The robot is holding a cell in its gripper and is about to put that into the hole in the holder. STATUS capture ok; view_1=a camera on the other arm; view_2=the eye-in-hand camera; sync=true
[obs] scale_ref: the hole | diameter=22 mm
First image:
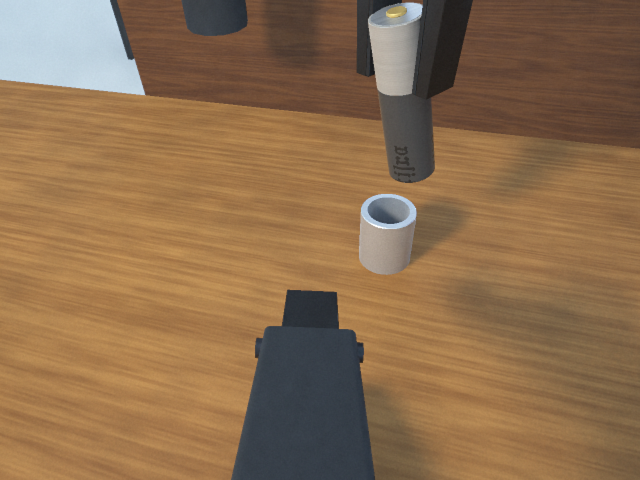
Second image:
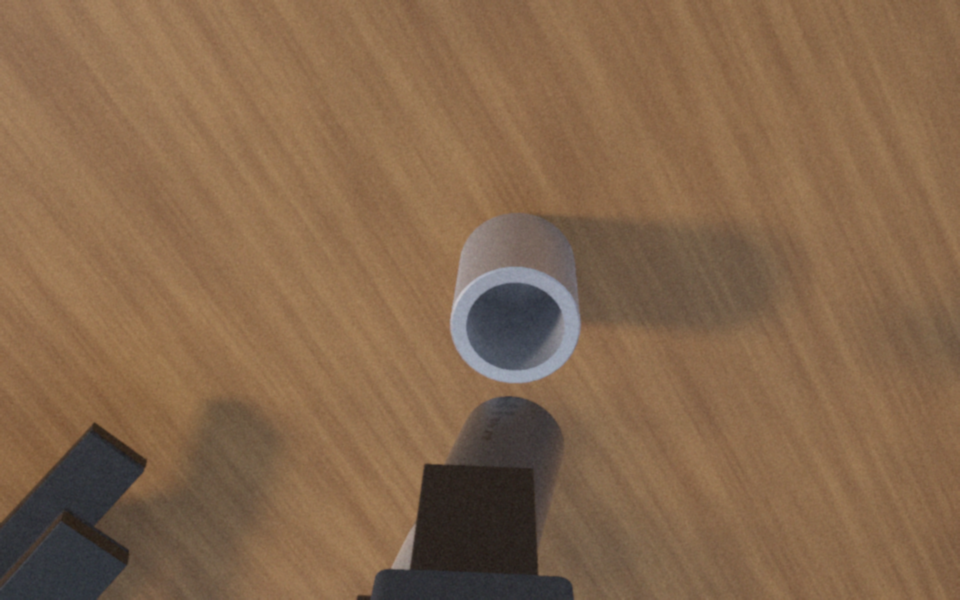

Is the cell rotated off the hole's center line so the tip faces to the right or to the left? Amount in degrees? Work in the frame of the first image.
Right, 10 degrees
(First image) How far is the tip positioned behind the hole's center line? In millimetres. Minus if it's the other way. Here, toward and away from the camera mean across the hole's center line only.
-6.0
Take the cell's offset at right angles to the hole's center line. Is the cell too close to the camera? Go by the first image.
Yes.
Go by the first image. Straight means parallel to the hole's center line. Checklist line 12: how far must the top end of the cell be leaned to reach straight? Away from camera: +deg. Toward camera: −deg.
4°
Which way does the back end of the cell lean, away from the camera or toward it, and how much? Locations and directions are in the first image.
Toward the camera, 4 degrees.
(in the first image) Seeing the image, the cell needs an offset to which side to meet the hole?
The left
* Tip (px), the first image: x=411, y=169
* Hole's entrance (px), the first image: x=388, y=210
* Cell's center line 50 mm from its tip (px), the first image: x=401, y=66
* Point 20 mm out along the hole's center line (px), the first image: x=391, y=178
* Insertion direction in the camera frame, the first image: [0.04, 0.73, 0.68]
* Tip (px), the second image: x=512, y=443
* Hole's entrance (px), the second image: x=515, y=327
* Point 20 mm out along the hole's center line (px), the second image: x=513, y=371
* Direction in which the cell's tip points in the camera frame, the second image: [0.20, -0.31, 0.93]
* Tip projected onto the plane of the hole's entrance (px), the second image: x=514, y=369
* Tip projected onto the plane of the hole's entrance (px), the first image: x=405, y=219
